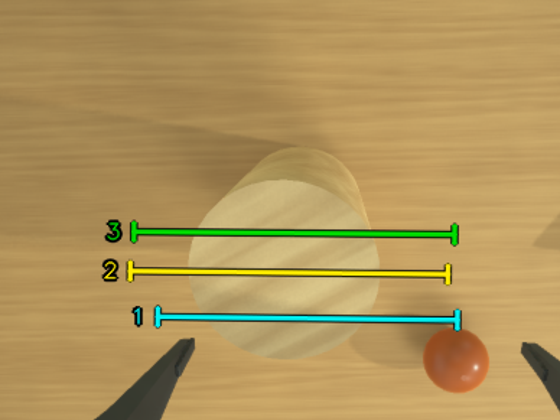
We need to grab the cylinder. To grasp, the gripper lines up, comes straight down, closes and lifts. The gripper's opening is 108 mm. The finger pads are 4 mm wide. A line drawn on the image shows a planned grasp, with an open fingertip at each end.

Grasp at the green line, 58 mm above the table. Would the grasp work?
Yes
